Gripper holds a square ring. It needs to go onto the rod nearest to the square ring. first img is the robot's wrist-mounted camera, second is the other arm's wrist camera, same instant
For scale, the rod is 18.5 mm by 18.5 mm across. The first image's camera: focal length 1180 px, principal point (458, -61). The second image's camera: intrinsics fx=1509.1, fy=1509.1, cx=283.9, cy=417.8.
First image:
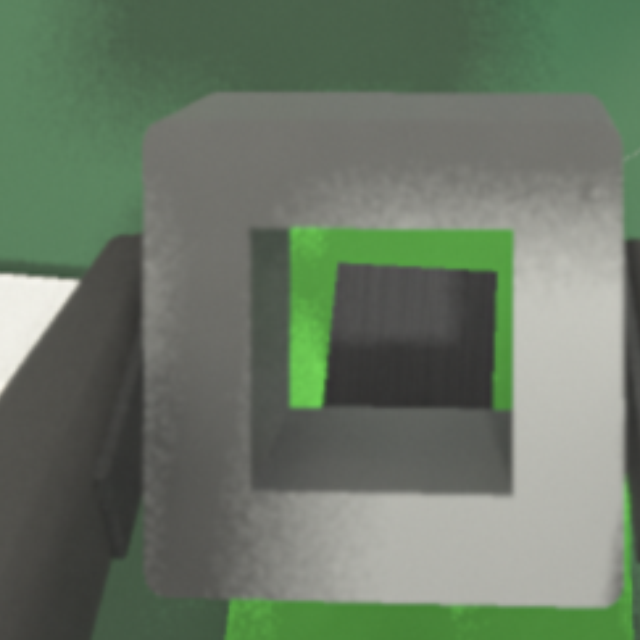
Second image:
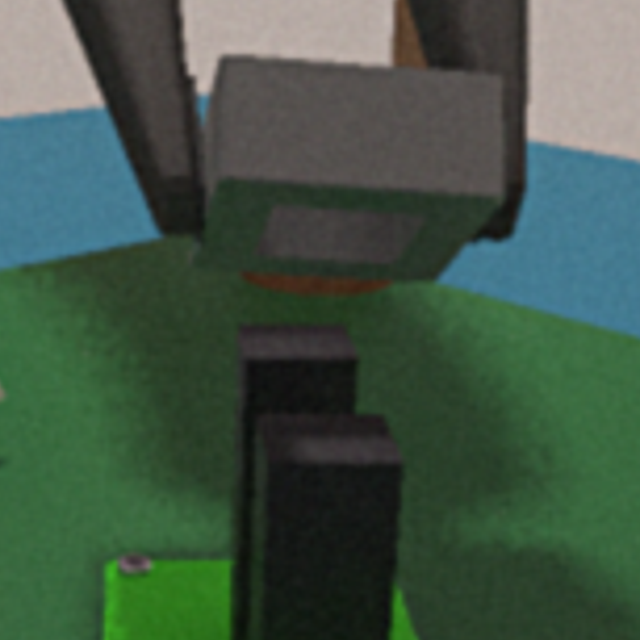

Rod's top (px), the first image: (411, 348)
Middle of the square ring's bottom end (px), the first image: (401, 296)
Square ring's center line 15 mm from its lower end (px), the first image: (383, 354)
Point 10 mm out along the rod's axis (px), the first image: (409, 324)
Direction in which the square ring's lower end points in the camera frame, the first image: [0.05, 0.00, 1.00]
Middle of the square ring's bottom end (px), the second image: (337, 236)
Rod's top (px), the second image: (327, 436)
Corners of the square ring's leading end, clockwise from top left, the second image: (217, 177), (508, 197), (435, 284), (189, 269)
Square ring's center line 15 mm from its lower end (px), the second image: (337, 132)
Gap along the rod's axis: 28.2 mm
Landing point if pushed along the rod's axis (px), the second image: (327, 430)
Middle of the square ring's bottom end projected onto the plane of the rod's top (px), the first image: (407, 370)

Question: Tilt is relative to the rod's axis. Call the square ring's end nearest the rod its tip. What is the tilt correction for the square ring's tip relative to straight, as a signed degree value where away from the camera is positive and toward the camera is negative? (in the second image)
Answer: +33°

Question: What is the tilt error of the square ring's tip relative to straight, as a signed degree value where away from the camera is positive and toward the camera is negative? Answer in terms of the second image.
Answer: -33°

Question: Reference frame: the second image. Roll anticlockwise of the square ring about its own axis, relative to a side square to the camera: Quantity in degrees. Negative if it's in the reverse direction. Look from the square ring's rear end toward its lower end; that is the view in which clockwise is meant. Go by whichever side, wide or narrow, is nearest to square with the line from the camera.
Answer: 11

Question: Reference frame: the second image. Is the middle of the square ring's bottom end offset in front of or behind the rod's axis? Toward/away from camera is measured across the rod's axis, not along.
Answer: Behind

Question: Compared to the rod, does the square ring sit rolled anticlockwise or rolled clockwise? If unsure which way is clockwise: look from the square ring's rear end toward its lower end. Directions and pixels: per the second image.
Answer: Anticlockwise

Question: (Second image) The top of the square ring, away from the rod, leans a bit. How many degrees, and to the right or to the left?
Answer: 2° to the left

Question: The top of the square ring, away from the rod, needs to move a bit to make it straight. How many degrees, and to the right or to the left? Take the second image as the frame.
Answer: 2° to the right

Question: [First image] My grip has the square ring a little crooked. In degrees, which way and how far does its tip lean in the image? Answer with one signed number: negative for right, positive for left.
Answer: -3°

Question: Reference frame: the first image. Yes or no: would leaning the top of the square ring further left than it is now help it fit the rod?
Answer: no
